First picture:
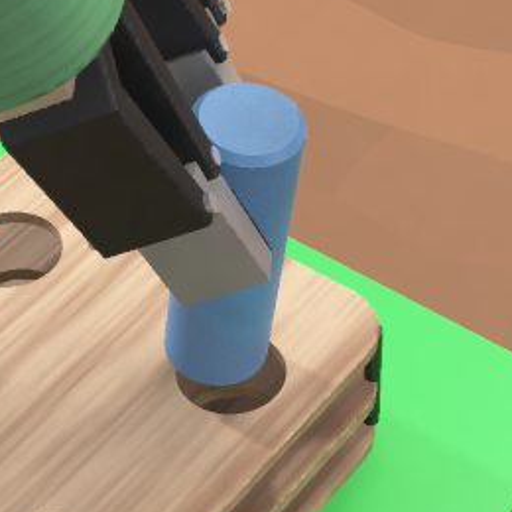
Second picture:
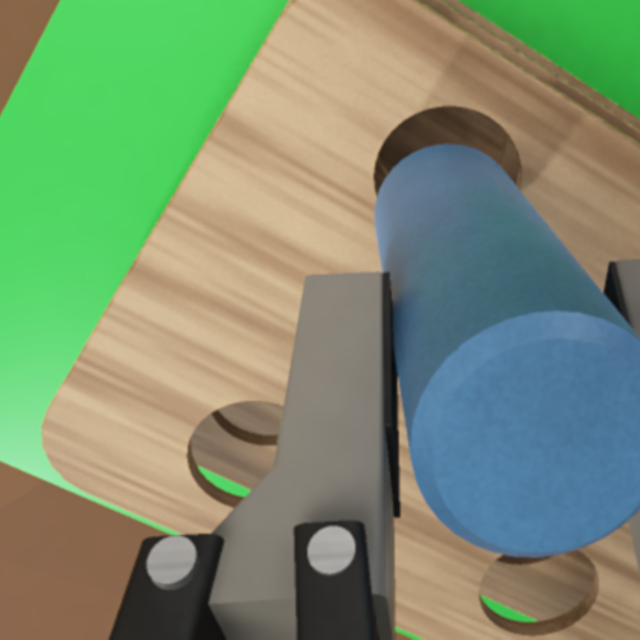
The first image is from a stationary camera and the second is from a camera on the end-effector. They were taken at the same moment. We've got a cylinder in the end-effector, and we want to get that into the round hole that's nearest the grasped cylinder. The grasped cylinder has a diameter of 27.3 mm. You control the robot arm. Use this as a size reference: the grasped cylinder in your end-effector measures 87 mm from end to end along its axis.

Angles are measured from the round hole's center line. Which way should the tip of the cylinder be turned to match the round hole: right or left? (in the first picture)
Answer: Right
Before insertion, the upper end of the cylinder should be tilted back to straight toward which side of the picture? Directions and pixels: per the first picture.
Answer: Left
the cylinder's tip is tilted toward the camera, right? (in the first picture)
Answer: no
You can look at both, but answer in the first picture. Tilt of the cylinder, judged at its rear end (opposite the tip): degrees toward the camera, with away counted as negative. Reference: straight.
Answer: 4°
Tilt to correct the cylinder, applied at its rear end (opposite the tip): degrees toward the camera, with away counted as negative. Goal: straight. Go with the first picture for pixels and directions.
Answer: -4°
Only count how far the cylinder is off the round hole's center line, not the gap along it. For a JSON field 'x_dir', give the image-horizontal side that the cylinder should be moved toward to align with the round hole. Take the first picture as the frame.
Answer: right
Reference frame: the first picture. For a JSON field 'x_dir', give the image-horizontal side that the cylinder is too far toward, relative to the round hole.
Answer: left
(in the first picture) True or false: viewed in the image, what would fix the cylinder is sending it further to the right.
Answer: True
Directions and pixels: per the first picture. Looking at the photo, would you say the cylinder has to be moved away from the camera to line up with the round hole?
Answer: No
